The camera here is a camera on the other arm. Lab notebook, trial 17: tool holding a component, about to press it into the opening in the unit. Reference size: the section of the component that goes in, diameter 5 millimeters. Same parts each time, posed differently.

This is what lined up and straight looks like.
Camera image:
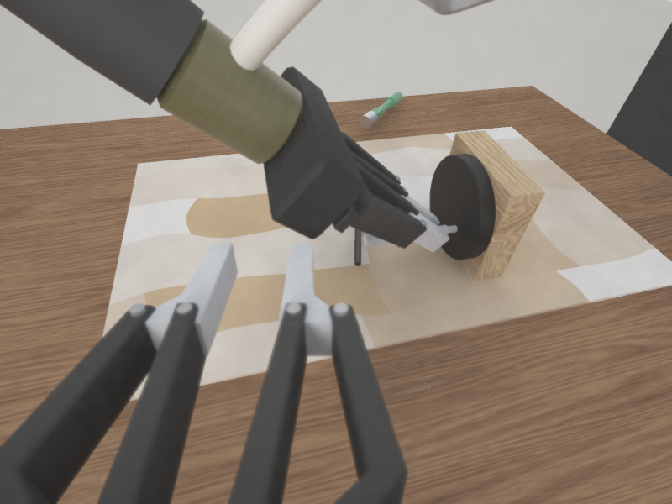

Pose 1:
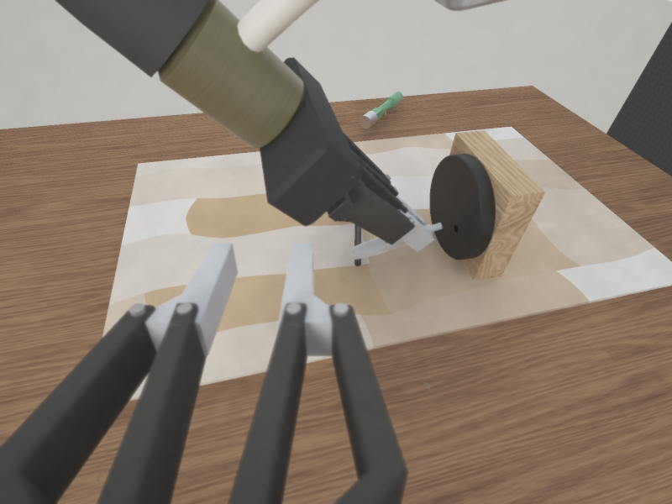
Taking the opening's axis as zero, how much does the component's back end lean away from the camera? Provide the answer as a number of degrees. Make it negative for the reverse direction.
11

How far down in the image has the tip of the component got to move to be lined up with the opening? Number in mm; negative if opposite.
3.6
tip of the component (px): (441, 225)
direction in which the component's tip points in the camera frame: [0.95, -0.31, -0.03]
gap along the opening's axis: 9.6 mm

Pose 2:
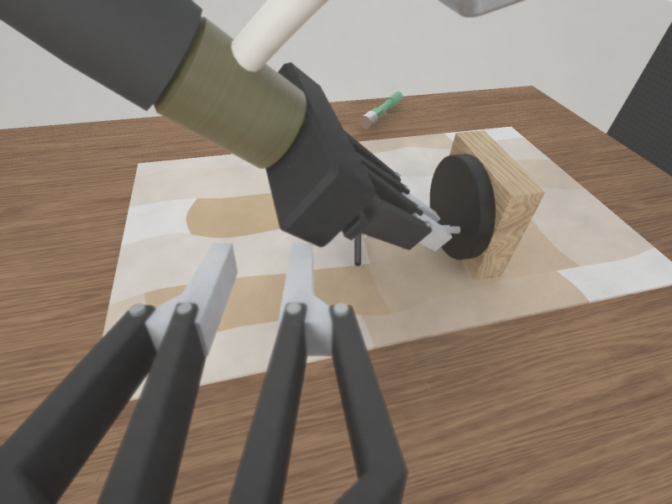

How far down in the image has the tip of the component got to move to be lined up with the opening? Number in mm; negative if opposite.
-1.1
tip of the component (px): (458, 229)
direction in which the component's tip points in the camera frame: [0.99, -0.03, 0.14]
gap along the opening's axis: 0.4 mm

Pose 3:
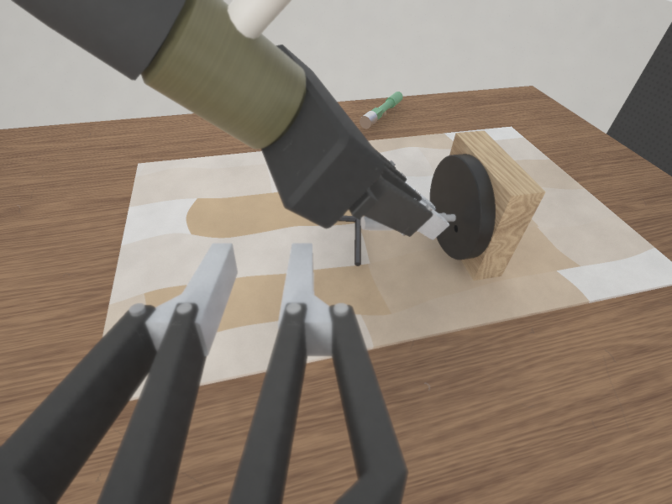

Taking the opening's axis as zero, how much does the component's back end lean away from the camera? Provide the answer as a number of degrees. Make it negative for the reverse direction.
-6

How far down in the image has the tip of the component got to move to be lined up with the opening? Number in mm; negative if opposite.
8.1
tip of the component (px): (453, 217)
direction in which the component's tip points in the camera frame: [0.96, -0.08, 0.27]
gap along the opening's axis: 4.2 mm

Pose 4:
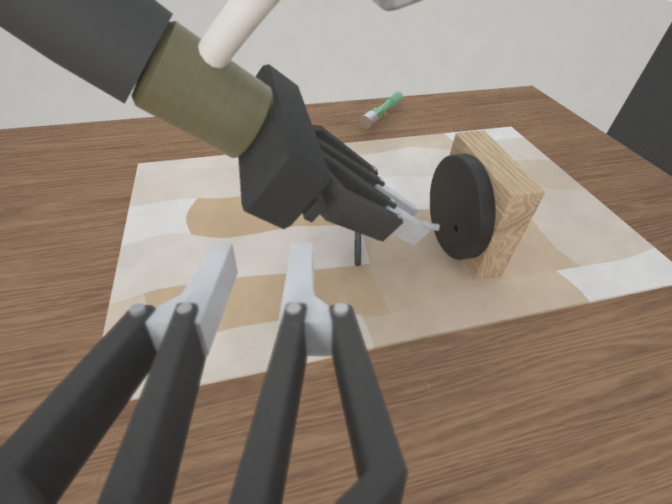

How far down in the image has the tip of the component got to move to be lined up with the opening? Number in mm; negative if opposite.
2.4
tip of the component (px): (438, 227)
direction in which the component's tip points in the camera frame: [0.99, 0.11, -0.05]
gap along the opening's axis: 12.0 mm

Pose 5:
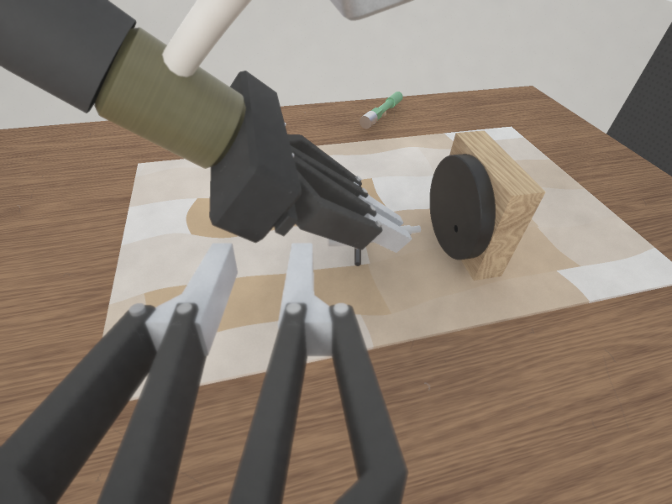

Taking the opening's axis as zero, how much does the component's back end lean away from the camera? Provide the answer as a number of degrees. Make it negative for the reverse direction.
-1

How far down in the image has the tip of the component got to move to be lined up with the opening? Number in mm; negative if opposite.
3.2
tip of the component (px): (419, 228)
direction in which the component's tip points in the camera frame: [0.97, -0.13, 0.19]
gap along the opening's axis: 26.0 mm

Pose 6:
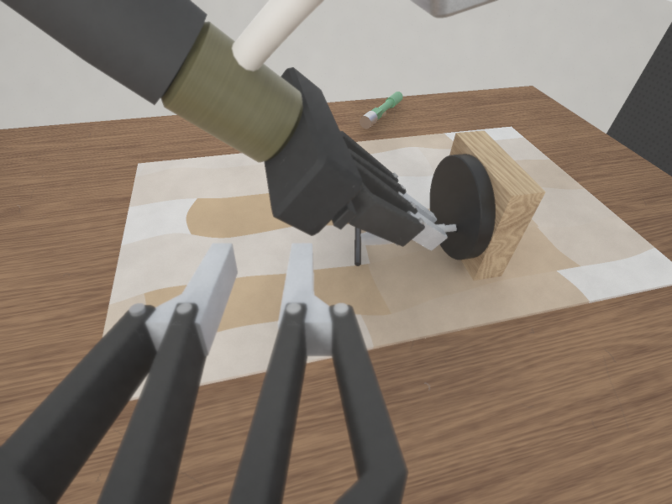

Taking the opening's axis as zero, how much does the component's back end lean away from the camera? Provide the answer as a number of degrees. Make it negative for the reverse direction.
18

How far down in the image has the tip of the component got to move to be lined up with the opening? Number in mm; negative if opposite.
0.9
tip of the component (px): (455, 227)
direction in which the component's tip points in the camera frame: [0.98, -0.12, -0.14]
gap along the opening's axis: 0.9 mm

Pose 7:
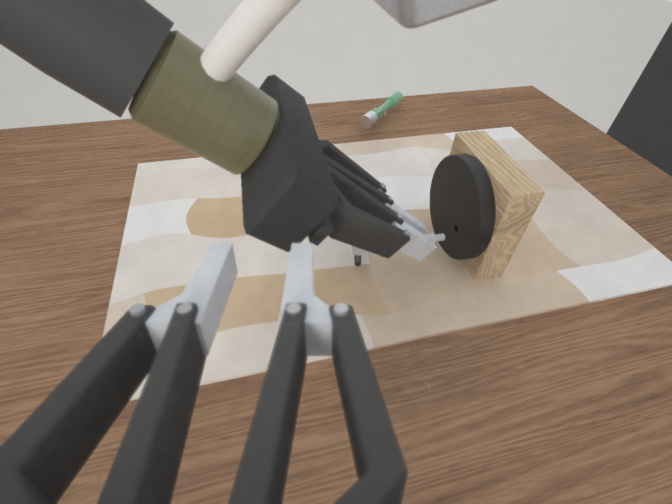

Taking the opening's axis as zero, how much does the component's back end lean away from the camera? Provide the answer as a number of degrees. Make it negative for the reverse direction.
1

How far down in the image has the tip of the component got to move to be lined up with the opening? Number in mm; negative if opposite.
-4.9
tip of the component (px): (443, 236)
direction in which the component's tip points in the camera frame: [0.98, -0.13, 0.16]
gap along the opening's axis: 11.6 mm
